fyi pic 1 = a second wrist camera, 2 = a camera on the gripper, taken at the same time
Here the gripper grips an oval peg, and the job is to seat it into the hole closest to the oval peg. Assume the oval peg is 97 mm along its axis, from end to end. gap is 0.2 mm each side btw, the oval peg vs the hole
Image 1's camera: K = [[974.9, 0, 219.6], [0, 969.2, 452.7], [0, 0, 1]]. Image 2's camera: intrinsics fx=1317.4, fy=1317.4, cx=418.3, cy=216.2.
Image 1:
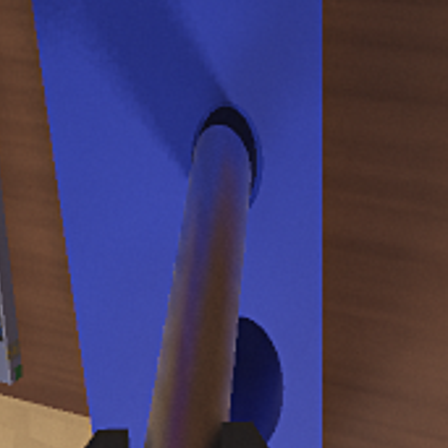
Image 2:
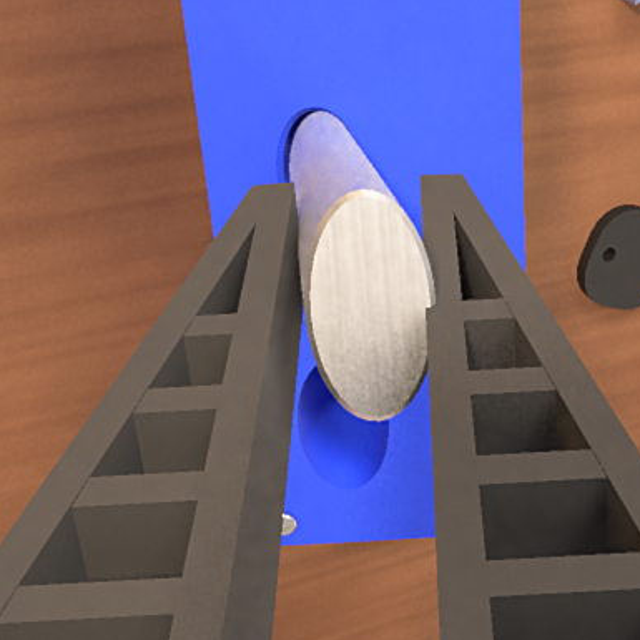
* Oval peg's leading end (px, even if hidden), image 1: x=221, y=171
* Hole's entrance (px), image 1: x=227, y=162
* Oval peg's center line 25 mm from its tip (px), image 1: x=211, y=253
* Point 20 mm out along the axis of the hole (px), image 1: x=230, y=192
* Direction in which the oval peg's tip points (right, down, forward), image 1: [0.07, -0.74, 0.66]
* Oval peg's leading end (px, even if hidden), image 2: x=324, y=174
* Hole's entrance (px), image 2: x=318, y=171
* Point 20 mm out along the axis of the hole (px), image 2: x=311, y=228
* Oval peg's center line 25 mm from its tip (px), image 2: x=331, y=194
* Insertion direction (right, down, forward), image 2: [-0.02, -0.44, 0.90]
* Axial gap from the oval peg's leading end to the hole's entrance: 2.9 mm
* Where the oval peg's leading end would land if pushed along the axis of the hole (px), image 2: x=325, y=166
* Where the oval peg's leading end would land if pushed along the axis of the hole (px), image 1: x=221, y=167

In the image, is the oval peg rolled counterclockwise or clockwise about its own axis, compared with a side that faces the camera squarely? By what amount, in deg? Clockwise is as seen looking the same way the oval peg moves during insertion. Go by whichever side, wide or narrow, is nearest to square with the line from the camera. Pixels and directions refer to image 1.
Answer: 10 deg counterclockwise

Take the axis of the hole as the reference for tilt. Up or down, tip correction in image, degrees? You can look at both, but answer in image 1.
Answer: Down 17°

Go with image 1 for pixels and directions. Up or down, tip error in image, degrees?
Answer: Up 17°

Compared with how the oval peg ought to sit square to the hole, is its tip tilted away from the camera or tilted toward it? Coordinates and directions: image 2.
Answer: Away from the camera
